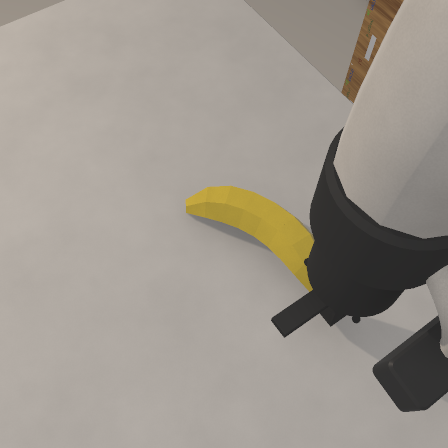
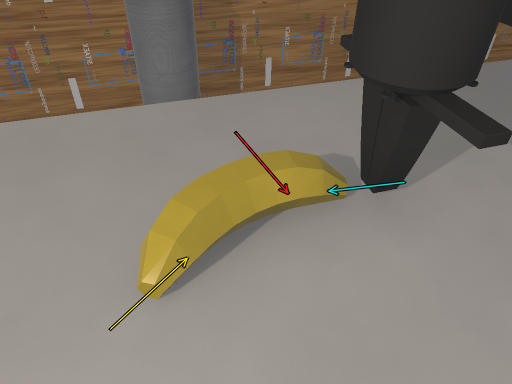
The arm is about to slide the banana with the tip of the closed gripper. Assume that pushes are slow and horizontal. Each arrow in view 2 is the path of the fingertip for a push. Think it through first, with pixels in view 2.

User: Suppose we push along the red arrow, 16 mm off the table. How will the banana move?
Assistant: Center of mass: [241, 201]
Path: [235, 132] to [287, 193]
Looking along the push, its line passes 24 mm left of the center of mass.
Pushing on the left turns it clockwise.
Answer: It slides, and turns clockwise by about 30° (seen from above).
